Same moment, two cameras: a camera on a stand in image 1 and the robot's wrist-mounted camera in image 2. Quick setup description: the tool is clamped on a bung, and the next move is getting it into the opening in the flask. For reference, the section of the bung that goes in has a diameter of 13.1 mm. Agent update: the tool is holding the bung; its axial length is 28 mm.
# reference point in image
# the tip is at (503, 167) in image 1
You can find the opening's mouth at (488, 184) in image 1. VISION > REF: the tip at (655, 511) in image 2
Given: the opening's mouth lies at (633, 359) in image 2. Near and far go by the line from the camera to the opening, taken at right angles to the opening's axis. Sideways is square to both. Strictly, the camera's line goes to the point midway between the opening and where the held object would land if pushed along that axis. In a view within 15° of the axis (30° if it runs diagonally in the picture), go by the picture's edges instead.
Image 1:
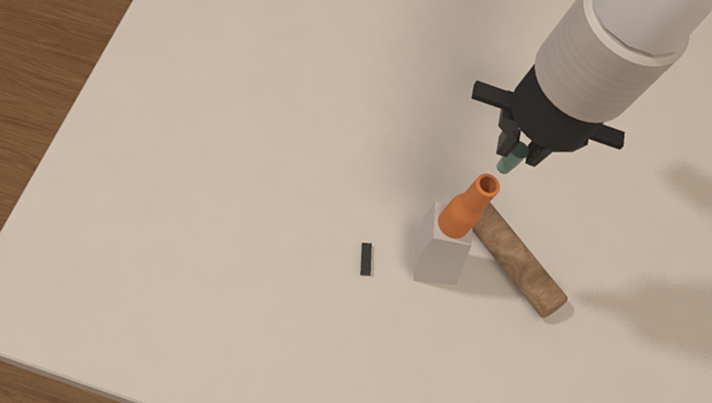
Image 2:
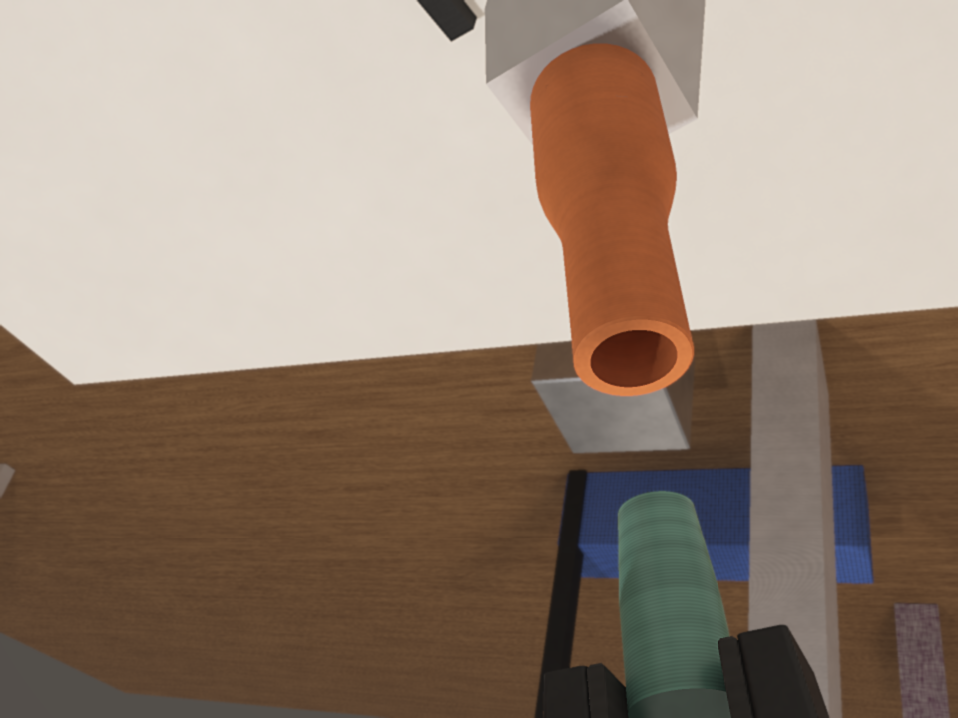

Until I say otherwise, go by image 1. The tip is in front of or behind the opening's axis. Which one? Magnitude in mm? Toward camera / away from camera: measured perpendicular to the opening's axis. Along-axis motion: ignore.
0.2 mm in front
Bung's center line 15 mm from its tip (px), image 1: (511, 157)
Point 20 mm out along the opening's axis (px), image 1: (498, 172)
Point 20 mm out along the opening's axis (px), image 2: (649, 462)
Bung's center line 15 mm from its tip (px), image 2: (671, 612)
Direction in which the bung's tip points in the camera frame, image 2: [0.00, -0.75, 0.66]
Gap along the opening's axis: 28.1 mm
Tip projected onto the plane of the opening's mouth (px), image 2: (632, 360)
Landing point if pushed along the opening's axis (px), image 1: (487, 184)

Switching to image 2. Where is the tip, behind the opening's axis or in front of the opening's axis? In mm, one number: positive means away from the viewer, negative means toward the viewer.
0.1
